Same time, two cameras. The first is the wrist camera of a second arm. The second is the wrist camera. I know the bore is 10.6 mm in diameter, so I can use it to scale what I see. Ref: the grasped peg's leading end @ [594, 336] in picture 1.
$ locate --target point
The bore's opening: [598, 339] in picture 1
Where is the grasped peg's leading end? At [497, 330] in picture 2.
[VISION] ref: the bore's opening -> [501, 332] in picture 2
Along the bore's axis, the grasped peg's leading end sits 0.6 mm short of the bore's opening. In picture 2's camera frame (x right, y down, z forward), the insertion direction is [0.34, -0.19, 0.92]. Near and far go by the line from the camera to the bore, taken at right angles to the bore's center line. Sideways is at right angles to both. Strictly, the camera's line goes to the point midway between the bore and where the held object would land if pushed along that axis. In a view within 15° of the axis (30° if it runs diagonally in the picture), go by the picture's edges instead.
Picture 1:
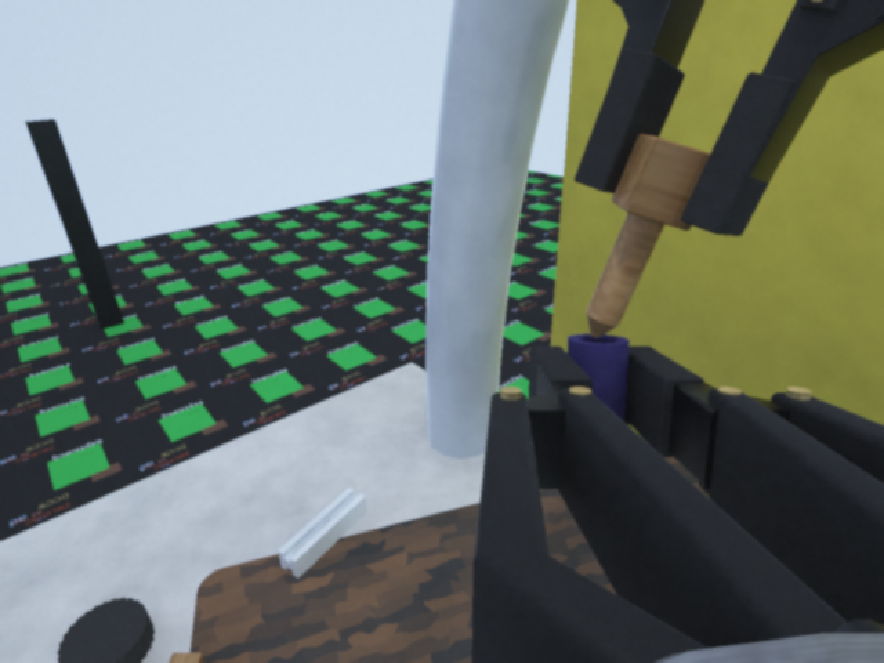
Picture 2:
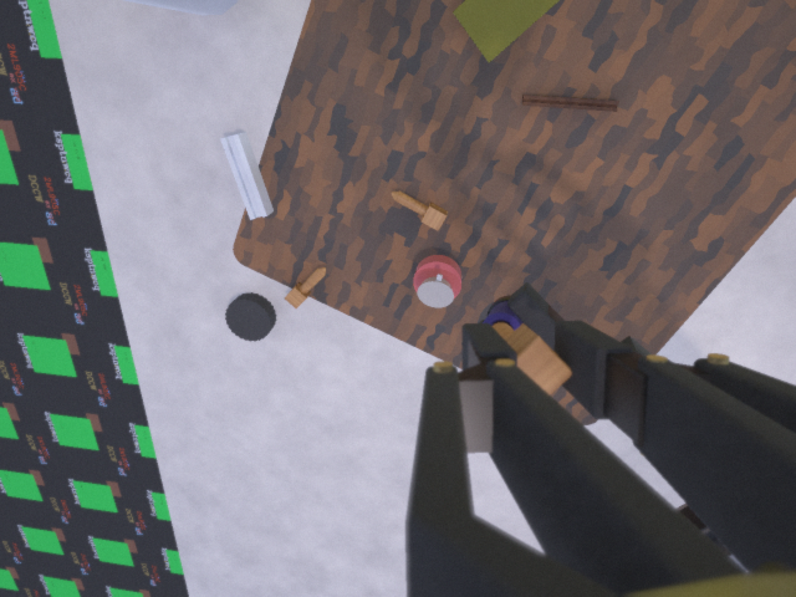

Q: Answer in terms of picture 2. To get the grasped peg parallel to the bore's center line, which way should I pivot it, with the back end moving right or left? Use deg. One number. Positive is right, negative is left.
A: -18
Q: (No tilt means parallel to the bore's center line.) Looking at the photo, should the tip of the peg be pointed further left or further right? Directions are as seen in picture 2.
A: It should be pointed further right.
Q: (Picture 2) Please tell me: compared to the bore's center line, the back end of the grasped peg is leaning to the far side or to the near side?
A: Near side
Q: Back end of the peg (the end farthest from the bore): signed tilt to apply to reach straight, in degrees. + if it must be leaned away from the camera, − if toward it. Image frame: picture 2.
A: 11°
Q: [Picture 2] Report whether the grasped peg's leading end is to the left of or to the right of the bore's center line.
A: Left
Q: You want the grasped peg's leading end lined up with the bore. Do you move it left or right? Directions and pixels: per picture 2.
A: Right
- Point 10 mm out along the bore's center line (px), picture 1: [600, 305]
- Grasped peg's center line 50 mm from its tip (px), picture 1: [668, 168]
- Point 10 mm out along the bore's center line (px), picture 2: [497, 338]
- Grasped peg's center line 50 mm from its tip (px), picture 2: [531, 367]
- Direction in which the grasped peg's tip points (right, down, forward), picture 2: [-0.02, -0.17, 0.98]
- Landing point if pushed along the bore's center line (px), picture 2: [497, 330]
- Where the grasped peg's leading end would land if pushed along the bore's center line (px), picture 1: [594, 338]
